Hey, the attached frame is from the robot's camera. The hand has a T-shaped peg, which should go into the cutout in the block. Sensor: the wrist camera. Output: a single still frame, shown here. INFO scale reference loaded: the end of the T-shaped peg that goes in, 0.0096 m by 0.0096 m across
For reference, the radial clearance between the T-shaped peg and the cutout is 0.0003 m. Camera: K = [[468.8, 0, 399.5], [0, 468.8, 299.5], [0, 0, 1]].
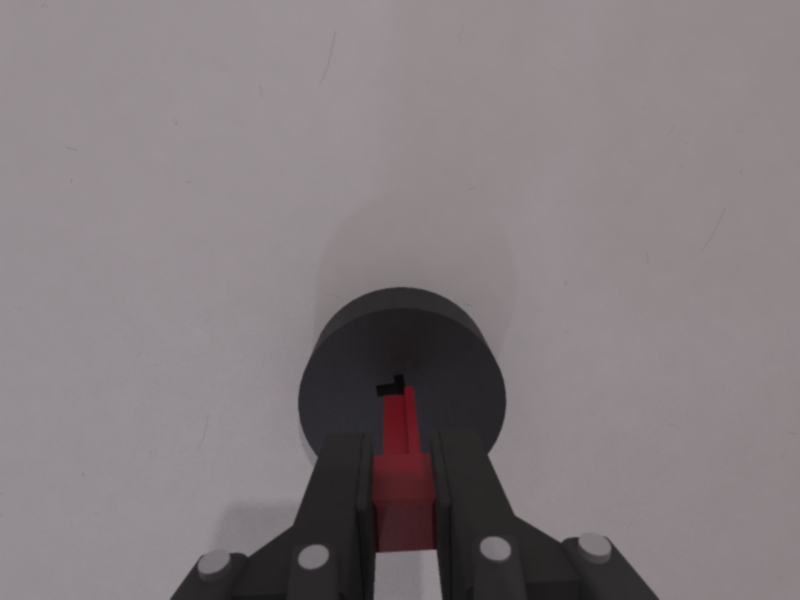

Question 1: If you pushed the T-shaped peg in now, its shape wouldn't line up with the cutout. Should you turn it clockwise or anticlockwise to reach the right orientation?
Turn it anticlockwise.

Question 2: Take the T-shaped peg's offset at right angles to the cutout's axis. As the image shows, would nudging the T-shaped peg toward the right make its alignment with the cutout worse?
Yes

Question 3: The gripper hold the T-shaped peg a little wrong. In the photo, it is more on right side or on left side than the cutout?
Right side
